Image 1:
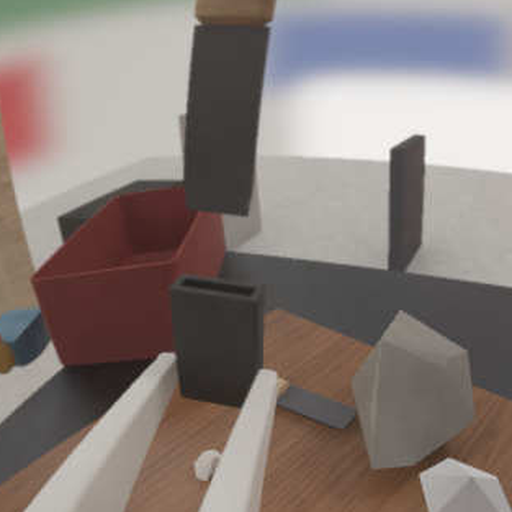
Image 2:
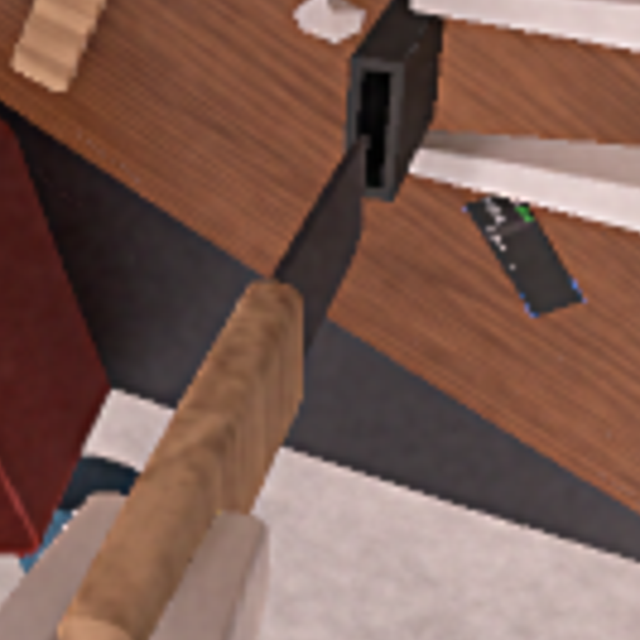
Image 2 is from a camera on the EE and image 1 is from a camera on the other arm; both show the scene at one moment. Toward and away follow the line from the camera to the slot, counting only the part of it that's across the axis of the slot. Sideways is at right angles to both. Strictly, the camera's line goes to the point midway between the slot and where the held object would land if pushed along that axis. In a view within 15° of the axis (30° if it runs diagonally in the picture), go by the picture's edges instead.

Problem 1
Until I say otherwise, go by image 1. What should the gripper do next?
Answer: Shift the held putty knife 4 mm further from the camera. Then slide it straight in.
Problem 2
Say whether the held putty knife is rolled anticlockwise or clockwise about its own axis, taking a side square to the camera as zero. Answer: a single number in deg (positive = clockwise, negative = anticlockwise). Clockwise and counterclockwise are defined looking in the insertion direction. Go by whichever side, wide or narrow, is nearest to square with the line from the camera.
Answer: 19.6
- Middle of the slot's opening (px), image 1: x=216, y=286
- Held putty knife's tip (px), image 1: x=217, y=212
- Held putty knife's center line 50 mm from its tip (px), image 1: x=232, y=21
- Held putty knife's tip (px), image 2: x=362, y=183
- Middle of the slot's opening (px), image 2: x=372, y=130
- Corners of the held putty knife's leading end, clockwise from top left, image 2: x=362, y=134, x=367, y=135, x=362, y=231, x=357, y=230
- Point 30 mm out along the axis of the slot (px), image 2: x=331, y=202
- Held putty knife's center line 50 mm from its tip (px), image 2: x=276, y=341
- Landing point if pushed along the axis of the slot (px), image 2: x=392, y=126
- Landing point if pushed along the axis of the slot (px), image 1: x=216, y=292
